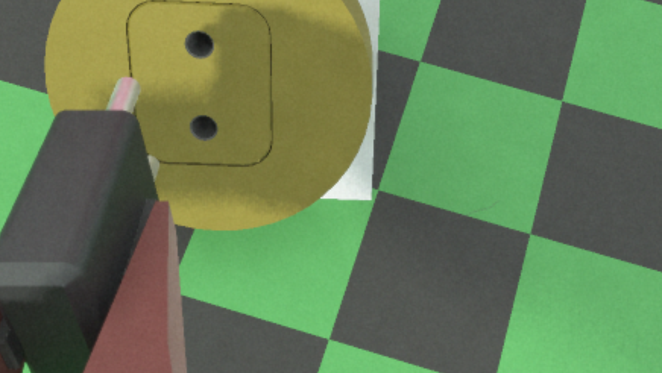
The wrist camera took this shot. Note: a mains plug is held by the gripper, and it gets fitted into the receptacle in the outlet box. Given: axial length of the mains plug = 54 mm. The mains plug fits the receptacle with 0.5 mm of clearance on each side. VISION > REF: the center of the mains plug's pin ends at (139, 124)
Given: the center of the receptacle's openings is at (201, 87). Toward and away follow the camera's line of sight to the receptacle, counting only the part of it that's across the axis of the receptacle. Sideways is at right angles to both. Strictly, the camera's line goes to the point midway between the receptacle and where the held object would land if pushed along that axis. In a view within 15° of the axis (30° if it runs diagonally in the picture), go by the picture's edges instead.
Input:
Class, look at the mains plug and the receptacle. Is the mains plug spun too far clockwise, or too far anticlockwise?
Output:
anticlockwise
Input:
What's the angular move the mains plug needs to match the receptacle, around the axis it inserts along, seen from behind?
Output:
3 degrees clockwise
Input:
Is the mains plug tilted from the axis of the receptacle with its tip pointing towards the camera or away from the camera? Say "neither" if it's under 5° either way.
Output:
Towards
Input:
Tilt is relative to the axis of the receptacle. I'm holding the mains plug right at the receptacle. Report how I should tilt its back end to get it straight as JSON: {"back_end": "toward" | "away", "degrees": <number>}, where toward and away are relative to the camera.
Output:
{"back_end": "toward", "degrees": 14}
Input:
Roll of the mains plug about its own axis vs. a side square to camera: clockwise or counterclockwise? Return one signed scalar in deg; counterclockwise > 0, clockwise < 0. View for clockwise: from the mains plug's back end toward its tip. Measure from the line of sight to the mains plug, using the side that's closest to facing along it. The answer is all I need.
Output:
+25
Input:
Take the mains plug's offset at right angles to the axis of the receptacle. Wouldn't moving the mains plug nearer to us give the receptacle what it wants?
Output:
Yes
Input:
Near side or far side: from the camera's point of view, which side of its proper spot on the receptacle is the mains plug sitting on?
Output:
Far side
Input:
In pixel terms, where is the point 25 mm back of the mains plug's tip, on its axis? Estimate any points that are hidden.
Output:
(107, 216)
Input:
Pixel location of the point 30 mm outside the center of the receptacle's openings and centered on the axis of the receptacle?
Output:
(171, 145)
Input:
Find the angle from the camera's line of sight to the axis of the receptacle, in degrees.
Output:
23
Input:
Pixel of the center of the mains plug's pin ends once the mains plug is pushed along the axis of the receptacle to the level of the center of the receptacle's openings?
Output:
(163, 87)
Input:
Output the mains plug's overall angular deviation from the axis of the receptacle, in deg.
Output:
16
